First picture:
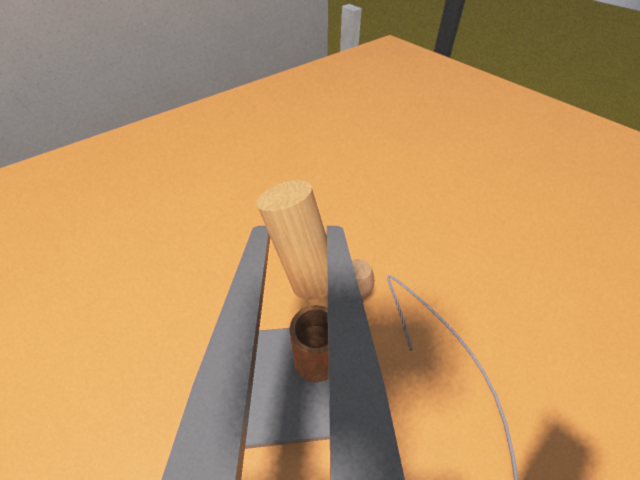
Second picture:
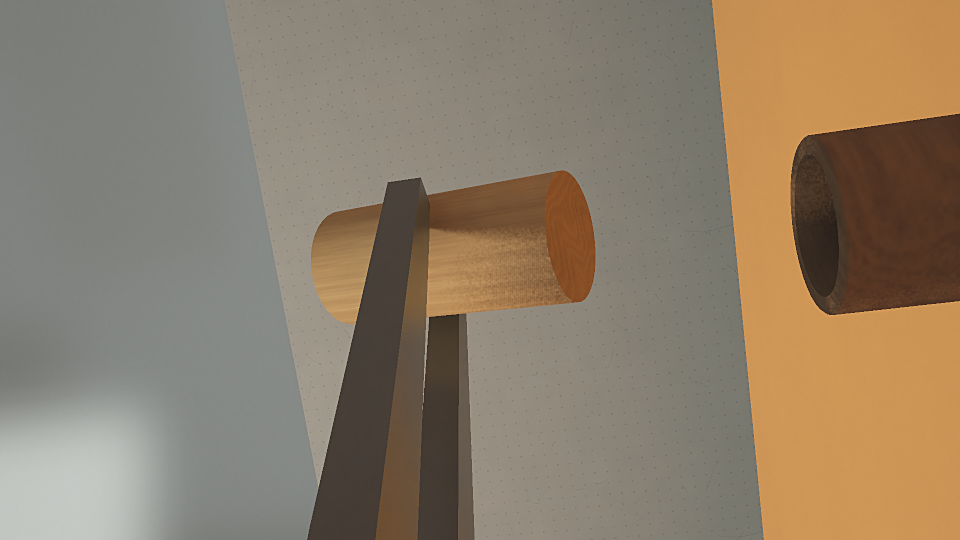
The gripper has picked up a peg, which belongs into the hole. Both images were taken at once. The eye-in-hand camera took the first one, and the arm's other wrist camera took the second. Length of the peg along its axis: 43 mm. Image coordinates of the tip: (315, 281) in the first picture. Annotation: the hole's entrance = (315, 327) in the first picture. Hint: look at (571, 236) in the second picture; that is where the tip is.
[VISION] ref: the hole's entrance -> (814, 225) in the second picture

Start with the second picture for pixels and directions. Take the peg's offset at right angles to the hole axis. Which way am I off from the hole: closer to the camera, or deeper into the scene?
Deeper into the scene.

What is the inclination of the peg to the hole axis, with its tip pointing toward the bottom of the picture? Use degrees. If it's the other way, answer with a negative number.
0

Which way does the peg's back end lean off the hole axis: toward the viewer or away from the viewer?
Away

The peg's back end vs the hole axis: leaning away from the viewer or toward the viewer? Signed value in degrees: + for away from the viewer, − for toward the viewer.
20

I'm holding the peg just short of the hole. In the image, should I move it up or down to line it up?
down

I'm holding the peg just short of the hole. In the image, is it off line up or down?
up

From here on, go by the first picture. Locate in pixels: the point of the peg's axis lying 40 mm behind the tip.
(286, 202)

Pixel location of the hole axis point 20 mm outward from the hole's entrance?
(315, 307)

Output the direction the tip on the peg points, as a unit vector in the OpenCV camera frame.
[0.25, 0.78, 0.57]

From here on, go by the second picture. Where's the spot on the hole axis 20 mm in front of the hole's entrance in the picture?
(674, 243)

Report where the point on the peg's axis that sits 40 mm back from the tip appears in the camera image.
(362, 265)

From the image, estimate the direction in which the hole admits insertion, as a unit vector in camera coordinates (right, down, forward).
[0.98, -0.12, -0.14]

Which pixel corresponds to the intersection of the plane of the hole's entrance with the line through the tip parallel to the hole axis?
(807, 205)

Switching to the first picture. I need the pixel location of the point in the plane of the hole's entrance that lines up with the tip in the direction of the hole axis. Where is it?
(316, 320)

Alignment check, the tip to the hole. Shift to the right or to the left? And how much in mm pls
Left, 0.3 mm

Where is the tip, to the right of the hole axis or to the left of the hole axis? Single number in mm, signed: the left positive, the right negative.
-0.3
